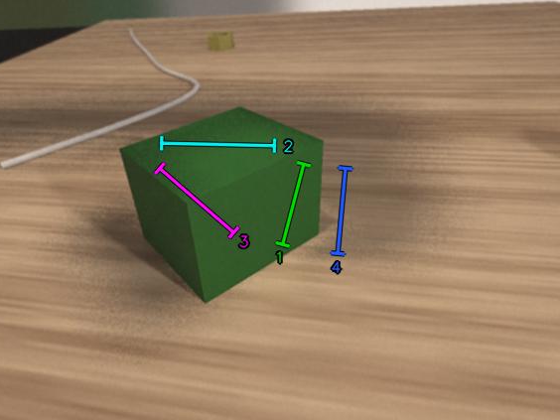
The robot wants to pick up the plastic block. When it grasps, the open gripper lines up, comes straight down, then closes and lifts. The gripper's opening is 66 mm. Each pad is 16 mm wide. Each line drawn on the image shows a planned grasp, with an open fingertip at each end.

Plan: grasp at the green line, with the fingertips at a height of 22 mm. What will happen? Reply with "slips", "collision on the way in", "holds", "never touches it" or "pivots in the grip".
slips
